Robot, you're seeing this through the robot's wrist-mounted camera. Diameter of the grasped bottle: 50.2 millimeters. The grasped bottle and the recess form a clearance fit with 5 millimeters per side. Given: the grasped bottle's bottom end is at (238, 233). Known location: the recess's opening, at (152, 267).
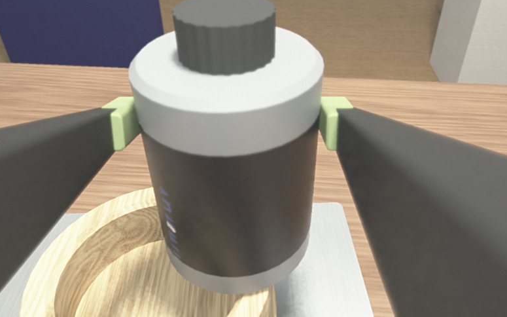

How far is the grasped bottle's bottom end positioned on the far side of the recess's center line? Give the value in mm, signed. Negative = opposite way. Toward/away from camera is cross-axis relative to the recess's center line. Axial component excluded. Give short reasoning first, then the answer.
Leading end at (238, 233), recess at (152, 267)
Gap along the axis ≈ 0.1 mm
Pushed straight in, it lands at (238, 233)
Its miss has a component of 14.7 px away from the camera
Scale that way ≈ 2.35 px/mm
Offset = 14.7 / 2.35 = 6.3 mm
Final answer: 6.3
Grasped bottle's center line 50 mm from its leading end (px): (231, 115)
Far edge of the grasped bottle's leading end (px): (227, 189)
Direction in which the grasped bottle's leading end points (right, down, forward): [0.00, 0.83, 0.56]
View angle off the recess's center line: 39°
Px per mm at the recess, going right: 3.2
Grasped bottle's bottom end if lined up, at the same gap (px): (152, 266)
